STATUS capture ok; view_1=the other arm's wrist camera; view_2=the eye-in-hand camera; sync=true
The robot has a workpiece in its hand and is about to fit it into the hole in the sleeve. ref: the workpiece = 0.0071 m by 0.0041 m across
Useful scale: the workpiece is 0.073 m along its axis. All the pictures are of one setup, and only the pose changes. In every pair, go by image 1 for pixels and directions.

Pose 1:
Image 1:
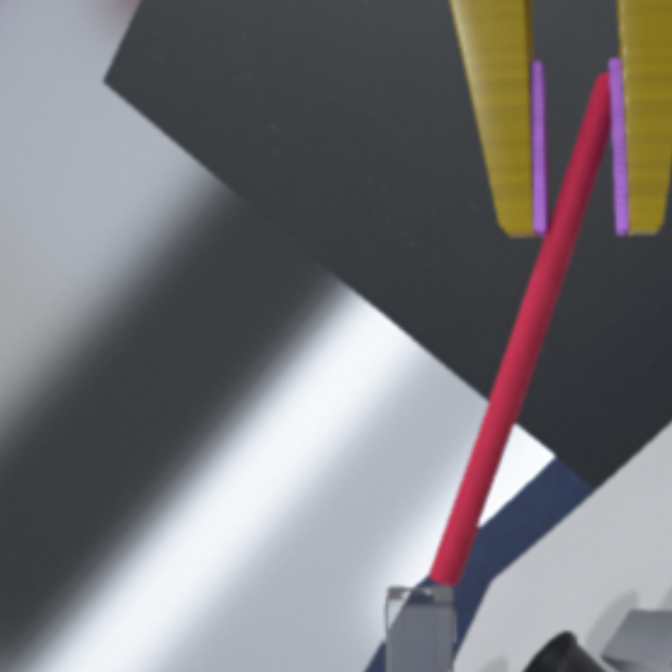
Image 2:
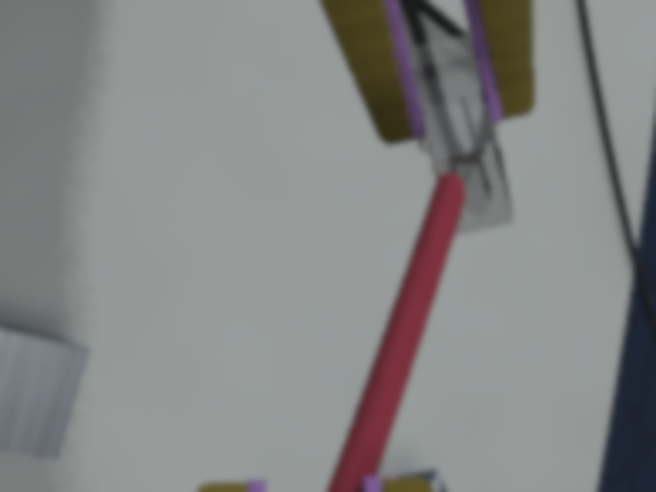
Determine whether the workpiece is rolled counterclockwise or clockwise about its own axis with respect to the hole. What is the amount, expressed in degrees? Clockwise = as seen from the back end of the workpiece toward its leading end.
Clockwise, 12 degrees
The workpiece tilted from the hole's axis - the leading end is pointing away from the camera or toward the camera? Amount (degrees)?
Toward, 7 degrees
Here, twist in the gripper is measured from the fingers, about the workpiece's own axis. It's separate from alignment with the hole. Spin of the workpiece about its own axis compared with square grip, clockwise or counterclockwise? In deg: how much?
Counterclockwise, 2 degrees
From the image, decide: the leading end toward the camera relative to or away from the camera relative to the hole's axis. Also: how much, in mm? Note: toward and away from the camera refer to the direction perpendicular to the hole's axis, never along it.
Toward, 2.5 mm
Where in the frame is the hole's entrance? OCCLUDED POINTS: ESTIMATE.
(419, 596)
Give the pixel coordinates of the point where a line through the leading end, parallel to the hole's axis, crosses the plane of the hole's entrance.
(442, 601)

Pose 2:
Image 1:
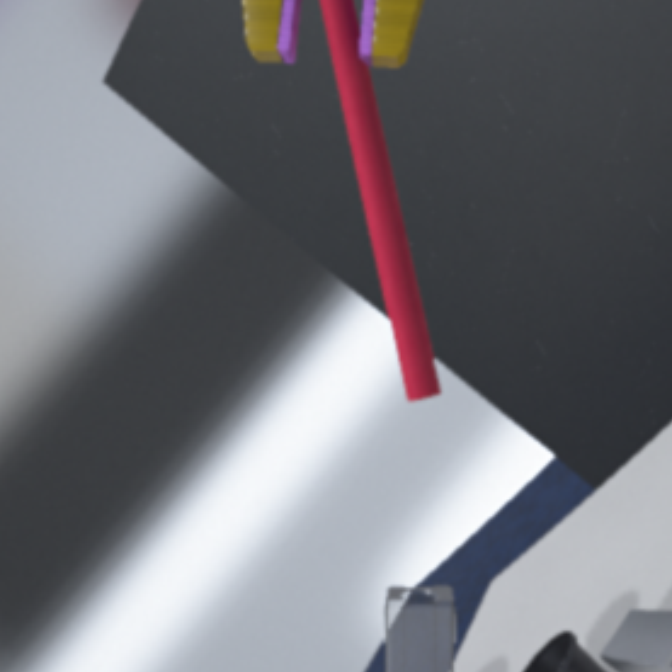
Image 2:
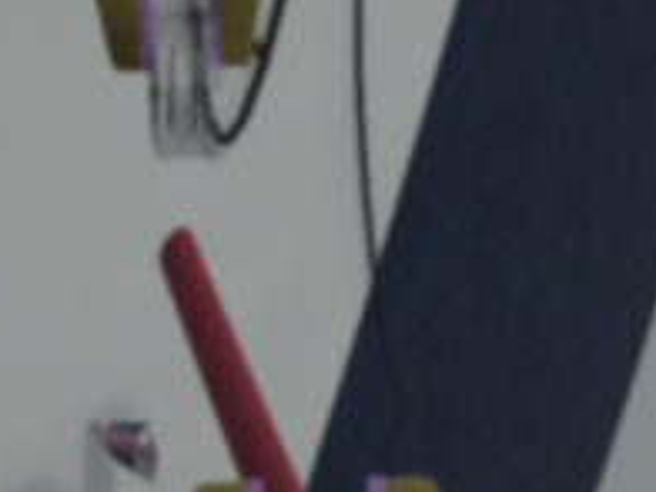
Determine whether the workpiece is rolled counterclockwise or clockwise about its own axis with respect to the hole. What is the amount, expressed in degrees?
Clockwise, 26 degrees
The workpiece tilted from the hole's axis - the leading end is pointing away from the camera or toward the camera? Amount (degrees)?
0 degrees
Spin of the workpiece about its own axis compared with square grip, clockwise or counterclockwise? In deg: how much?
Clockwise, 26 degrees
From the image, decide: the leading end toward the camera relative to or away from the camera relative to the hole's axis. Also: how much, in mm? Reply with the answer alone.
Away, 4.5 mm
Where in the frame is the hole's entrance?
(419, 596)
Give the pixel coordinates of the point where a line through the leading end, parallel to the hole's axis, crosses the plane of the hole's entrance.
(424, 588)

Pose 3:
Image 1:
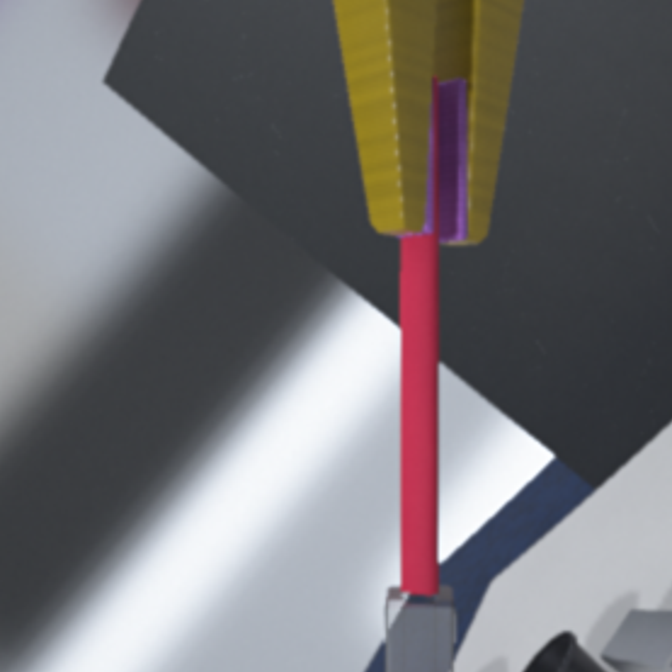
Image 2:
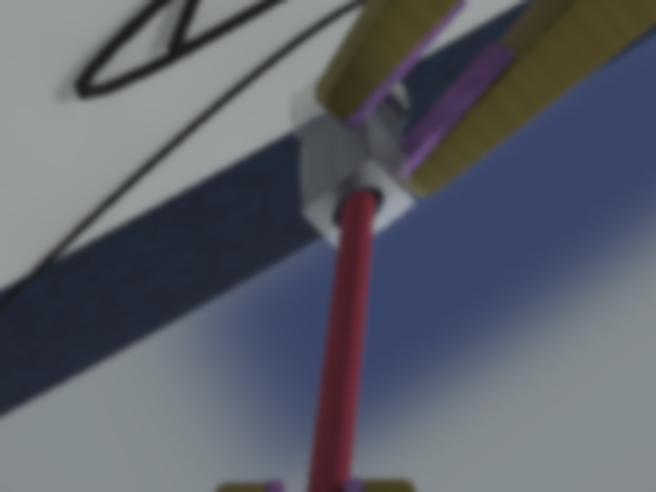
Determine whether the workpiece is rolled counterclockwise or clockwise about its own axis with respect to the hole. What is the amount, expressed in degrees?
Counterclockwise, 35 degrees
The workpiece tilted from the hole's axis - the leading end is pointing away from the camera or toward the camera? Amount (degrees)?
Toward, 8 degrees
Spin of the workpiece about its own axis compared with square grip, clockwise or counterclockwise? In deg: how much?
Clockwise, 14 degrees
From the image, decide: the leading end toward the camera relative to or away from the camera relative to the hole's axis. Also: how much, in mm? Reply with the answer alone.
0.0 mm
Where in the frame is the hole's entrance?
(419, 596)
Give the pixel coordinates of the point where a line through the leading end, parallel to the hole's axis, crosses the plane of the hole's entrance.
(419, 596)

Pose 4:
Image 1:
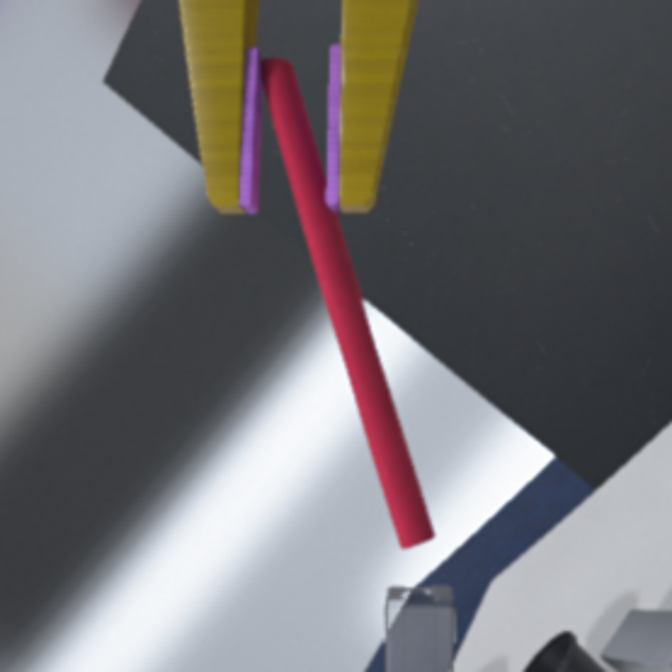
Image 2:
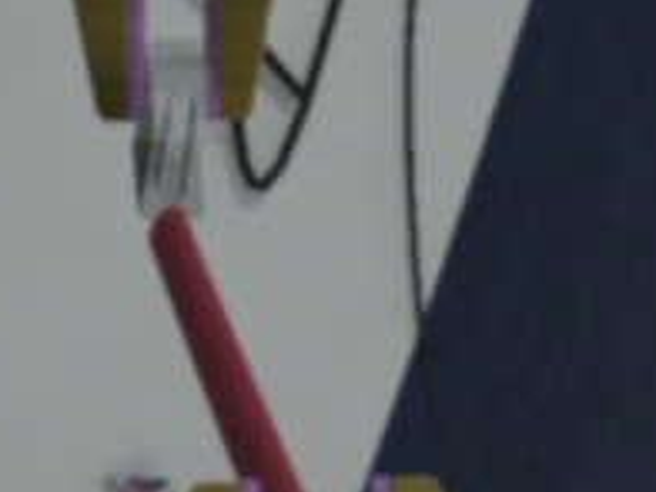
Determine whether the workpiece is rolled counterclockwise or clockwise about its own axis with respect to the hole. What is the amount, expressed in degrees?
Clockwise, 30 degrees
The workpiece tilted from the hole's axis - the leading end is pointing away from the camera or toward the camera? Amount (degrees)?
Toward, 6 degrees
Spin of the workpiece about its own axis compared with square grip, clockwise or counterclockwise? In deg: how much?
Clockwise, 30 degrees
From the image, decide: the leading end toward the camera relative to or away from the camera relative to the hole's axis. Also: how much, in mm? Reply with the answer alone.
Away, 2.9 mm
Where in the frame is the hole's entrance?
(419, 596)
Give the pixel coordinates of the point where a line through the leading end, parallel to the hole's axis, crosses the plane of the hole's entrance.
(419, 591)

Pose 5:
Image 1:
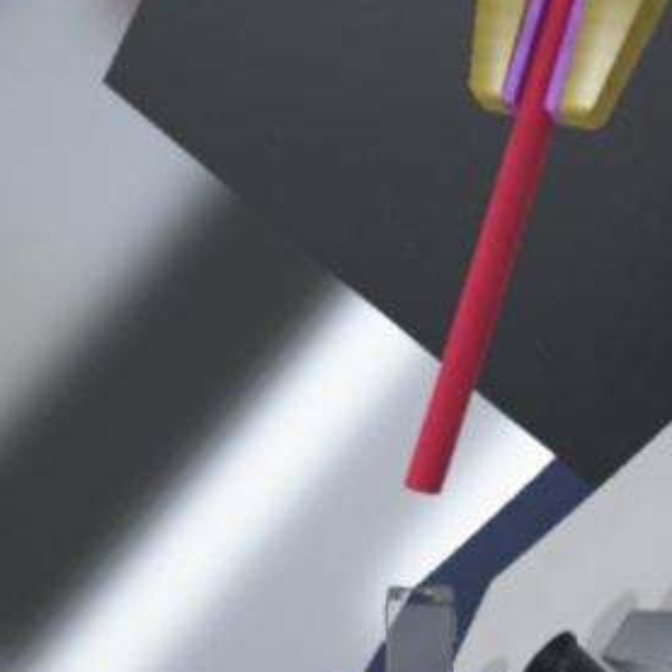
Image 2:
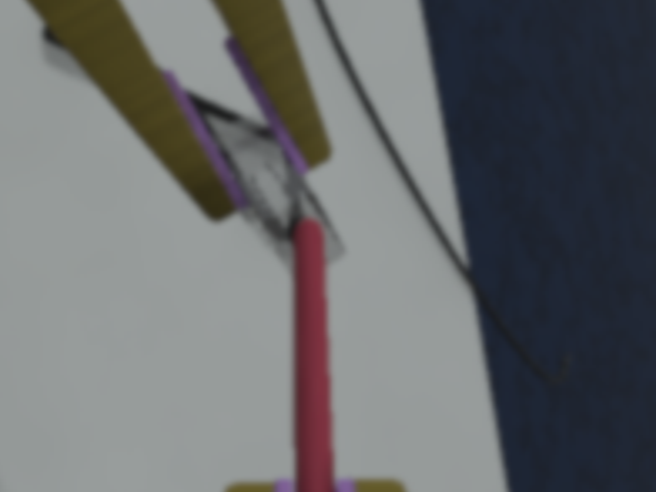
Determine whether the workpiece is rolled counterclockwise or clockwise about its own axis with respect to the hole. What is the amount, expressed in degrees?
Clockwise, 26 degrees
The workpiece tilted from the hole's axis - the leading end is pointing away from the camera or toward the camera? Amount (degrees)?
0 degrees
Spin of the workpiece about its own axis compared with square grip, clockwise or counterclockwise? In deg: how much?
Clockwise, 3 degrees
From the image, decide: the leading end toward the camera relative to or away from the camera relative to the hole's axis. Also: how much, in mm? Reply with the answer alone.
Toward, 8.6 mm
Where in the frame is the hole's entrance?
(419, 596)
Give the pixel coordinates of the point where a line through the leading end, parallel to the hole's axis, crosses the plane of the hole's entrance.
(422, 613)
